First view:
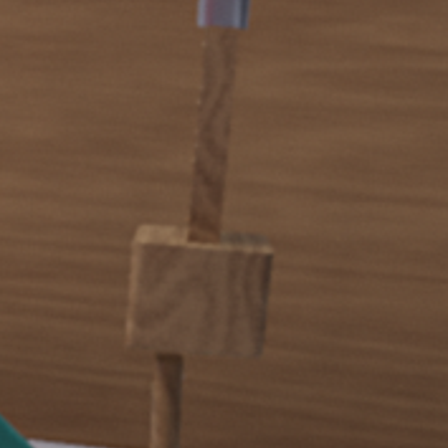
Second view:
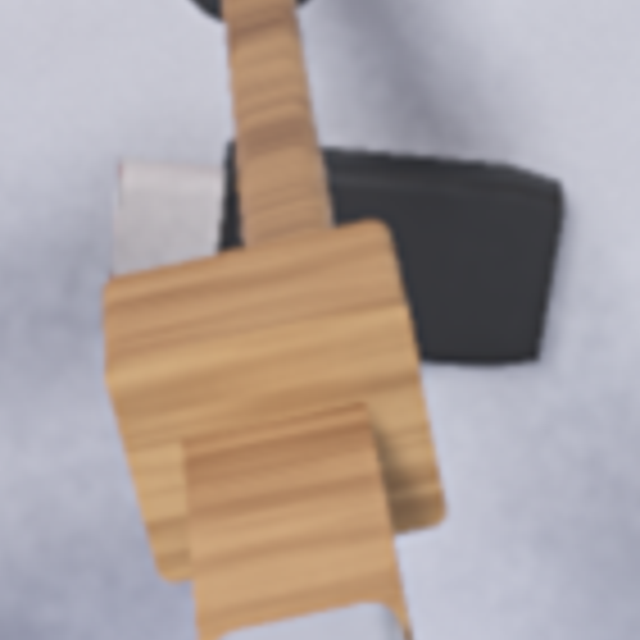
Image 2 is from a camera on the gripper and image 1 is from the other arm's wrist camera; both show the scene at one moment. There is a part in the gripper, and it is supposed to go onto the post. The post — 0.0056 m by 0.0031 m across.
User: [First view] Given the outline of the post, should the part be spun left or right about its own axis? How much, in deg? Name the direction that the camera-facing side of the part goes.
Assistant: right, 4°
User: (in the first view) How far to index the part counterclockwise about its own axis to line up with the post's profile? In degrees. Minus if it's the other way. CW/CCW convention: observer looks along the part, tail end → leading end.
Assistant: 4
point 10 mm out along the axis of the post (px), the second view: (304, 360)
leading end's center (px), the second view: (267, 356)
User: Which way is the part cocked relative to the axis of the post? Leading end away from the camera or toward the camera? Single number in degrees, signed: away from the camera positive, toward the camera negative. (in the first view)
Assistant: -1
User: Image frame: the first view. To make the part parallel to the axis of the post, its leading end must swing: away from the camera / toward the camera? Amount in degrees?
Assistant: away, 1°
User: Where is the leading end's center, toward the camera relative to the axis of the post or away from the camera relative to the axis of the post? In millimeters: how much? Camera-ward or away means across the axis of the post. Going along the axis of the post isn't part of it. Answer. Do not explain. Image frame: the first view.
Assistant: toward, 2.4 mm
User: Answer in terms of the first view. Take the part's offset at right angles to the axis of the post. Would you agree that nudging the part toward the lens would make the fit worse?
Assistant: Yes
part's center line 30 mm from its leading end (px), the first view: (219, 53)
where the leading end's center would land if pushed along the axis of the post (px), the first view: (192, 363)
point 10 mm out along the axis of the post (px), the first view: (173, 268)
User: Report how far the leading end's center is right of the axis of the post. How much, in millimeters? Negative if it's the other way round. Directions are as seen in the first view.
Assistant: 2.6
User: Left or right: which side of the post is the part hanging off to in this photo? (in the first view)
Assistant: right
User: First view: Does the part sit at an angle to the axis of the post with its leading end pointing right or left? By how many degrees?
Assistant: left, 2°
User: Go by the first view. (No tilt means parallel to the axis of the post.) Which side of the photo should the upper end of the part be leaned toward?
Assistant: The left.
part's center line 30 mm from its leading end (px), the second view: (305, 632)
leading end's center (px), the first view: (194, 338)
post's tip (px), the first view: (169, 357)
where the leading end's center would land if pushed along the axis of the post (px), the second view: (265, 336)
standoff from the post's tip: 2.8 mm
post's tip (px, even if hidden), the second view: (295, 288)
